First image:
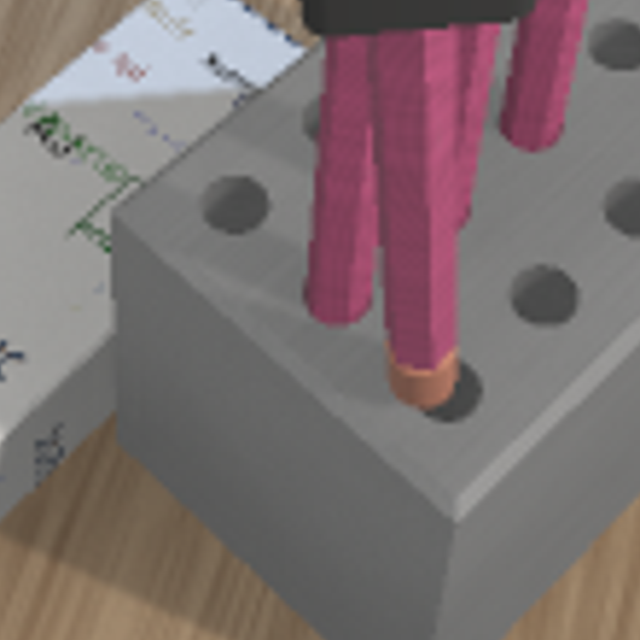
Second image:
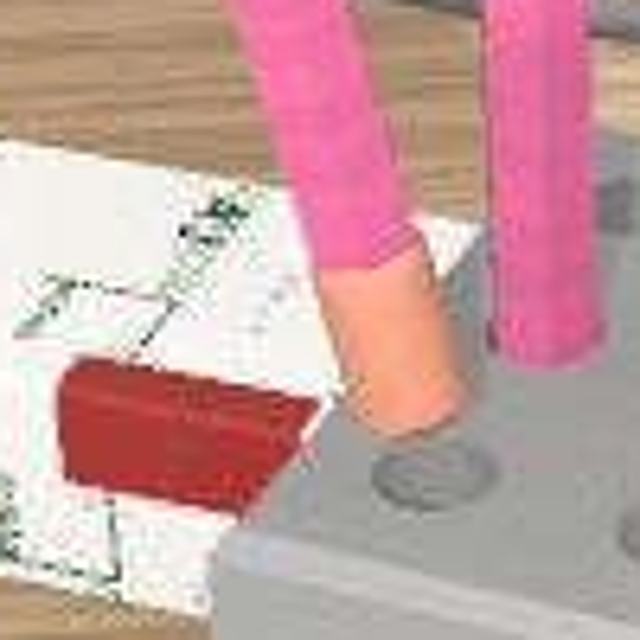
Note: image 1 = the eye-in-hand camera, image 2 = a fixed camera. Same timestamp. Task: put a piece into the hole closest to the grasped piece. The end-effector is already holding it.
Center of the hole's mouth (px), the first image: [445, 389]
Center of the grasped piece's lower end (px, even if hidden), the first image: [422, 377]
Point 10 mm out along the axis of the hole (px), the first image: [454, 340]
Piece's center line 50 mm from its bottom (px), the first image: [415, 191]
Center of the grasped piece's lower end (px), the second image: [415, 412]
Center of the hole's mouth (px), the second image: [435, 472]
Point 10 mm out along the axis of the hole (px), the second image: [428, 332]
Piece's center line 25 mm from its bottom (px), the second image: [305, 51]
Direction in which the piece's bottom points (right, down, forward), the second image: [0.20, 0.85, 0.49]
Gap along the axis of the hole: 2.7 mm
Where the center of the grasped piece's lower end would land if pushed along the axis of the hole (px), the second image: [417, 448]
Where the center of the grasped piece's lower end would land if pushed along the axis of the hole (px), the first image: [420, 390]
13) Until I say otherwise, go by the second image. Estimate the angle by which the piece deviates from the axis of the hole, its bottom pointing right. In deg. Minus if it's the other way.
+12
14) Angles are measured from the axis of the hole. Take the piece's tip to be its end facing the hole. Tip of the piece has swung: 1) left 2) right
2
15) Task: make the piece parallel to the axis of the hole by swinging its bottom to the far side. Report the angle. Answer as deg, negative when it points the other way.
+2
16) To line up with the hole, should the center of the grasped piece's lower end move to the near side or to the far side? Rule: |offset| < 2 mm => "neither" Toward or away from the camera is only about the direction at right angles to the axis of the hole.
Near side
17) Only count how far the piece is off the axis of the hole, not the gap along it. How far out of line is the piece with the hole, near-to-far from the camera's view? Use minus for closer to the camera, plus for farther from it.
+2.5 mm
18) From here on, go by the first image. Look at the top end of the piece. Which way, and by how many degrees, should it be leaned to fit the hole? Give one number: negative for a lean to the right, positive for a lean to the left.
-3°
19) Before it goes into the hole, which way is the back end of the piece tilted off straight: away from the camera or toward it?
The back end is tilted 11° toward the camera.
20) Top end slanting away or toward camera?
toward
